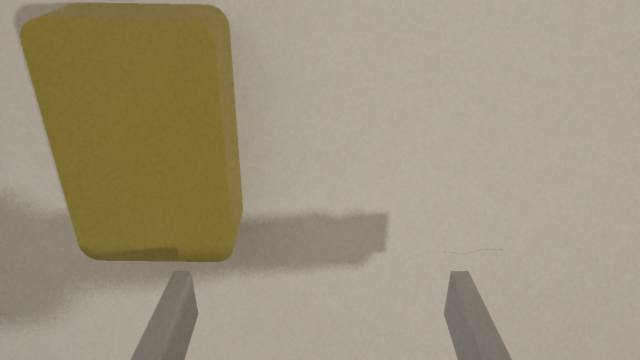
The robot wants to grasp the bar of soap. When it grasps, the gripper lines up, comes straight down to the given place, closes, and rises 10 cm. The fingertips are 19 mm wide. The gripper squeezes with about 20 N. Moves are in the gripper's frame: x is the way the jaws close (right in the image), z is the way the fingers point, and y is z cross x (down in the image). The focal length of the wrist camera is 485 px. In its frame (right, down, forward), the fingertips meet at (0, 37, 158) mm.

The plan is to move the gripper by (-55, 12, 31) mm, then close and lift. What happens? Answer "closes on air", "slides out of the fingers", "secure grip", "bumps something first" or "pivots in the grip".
closes on air
